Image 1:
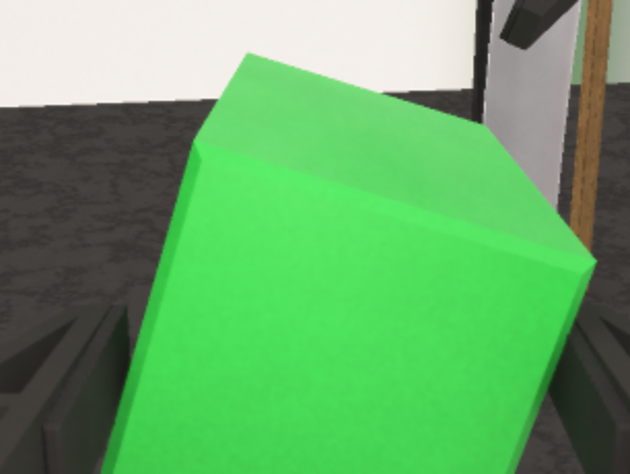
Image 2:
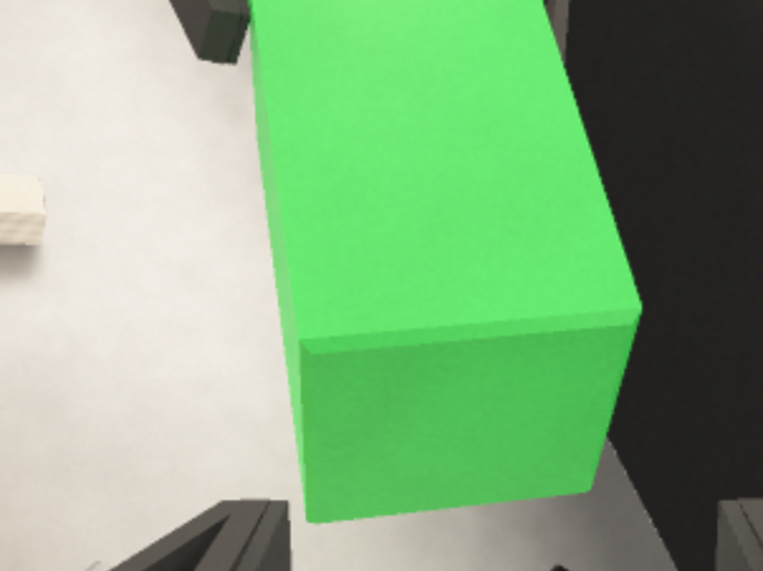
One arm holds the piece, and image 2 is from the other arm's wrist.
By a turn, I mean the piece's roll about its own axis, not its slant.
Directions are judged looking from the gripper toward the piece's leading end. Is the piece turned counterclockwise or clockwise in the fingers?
Clockwise
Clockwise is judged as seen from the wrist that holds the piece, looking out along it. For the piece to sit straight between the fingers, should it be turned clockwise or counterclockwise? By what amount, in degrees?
Counterclockwise, 17.3 deg
